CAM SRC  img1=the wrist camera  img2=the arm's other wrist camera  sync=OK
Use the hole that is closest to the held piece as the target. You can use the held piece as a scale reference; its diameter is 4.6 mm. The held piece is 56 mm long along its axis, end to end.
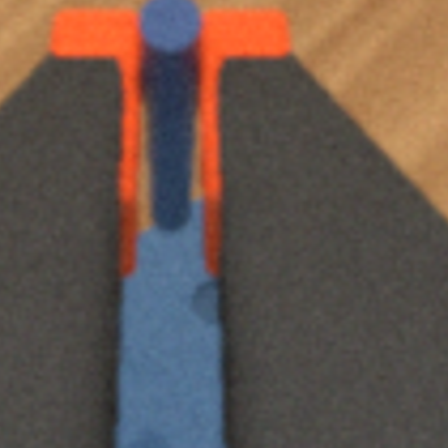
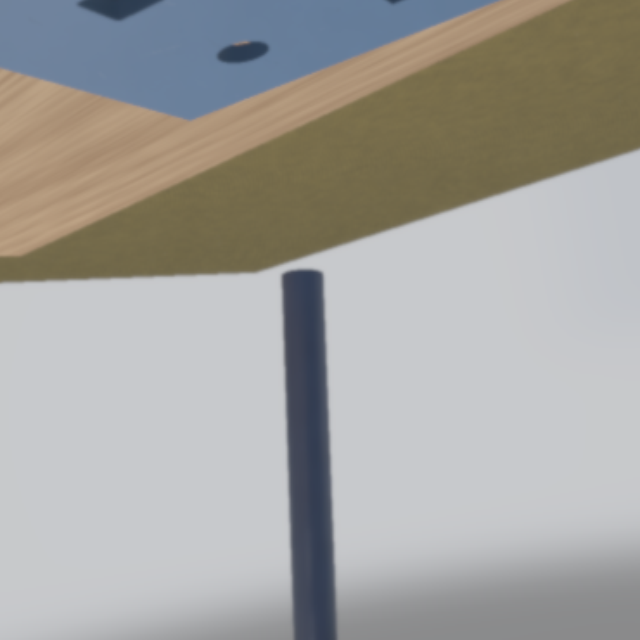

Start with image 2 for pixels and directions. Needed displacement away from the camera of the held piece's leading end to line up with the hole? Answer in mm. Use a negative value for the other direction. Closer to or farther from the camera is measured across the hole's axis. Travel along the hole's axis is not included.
-2
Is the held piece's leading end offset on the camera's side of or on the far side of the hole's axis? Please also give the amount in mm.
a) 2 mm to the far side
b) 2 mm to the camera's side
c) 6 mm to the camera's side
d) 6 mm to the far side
a
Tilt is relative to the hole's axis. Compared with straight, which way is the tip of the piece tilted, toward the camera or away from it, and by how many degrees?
Away from the camera, 8°
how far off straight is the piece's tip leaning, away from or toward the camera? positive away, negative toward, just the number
+8°
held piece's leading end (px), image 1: [170, 211]
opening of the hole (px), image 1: [215, 301]
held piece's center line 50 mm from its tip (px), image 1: [170, 48]
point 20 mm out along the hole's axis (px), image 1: [193, 240]
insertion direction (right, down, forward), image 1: [0.14, 0.52, 0.84]
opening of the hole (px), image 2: [243, 52]
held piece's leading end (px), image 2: [302, 274]
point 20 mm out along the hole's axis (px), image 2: [277, 241]
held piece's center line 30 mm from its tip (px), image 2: [312, 557]
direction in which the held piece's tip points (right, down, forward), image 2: [-0.03, -0.99, 0.12]
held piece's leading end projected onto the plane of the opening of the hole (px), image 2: [263, 55]
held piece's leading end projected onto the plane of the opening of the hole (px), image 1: [198, 287]
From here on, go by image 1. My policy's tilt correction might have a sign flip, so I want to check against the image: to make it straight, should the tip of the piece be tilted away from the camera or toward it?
The tip should be tilted toward the camera.
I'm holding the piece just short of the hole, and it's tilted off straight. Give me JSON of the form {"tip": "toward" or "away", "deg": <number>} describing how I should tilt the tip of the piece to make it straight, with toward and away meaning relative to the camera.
{"tip": "toward", "deg": 10}
